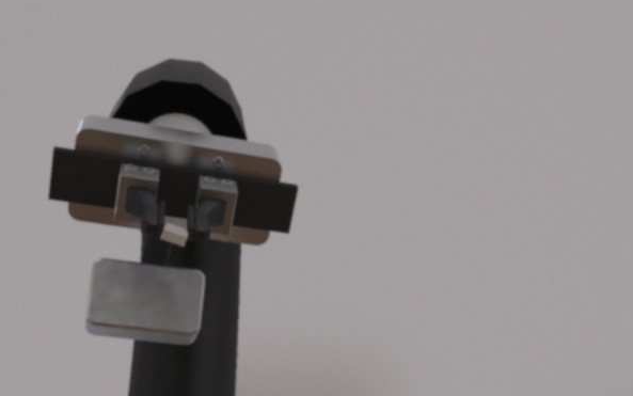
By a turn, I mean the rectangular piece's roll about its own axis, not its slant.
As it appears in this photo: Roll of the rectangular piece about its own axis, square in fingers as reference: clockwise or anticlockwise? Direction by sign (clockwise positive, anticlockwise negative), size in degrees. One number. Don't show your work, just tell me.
11
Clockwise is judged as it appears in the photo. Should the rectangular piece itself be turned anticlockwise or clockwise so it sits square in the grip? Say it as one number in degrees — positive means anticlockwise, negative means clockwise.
11
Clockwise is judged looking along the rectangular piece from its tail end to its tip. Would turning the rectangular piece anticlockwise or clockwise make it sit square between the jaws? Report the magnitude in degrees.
Clockwise, 11°
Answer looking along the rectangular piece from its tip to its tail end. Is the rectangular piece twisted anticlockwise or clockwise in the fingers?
Clockwise
